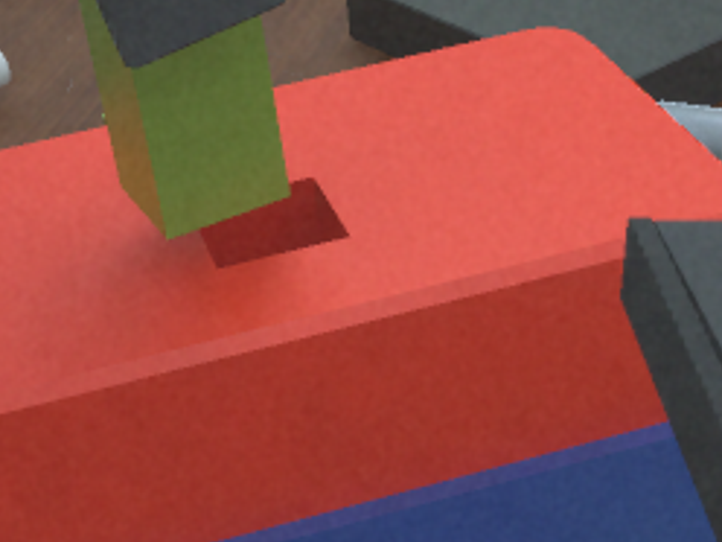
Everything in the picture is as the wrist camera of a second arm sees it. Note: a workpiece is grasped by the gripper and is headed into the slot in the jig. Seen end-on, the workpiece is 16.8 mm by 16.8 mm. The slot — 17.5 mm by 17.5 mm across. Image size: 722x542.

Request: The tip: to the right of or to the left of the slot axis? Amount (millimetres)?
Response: 7.4 mm left
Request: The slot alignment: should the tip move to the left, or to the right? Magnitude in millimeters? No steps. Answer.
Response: 7.4 mm right
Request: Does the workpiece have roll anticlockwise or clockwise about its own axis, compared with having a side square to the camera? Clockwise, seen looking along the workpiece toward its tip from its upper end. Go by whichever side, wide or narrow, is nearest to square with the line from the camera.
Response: Anticlockwise
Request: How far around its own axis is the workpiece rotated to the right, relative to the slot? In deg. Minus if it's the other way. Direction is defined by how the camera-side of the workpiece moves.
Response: 10
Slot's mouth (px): x=267, y=221
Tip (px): x=204, y=192
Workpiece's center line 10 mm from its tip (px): x=190, y=122
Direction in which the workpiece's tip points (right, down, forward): [0.15, 0.83, 0.53]
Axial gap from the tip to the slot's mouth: 6.2 mm
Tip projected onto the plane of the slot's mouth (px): x=211, y=233
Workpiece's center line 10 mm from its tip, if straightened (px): x=192, y=122
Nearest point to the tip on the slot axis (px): x=260, y=179
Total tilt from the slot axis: 1°
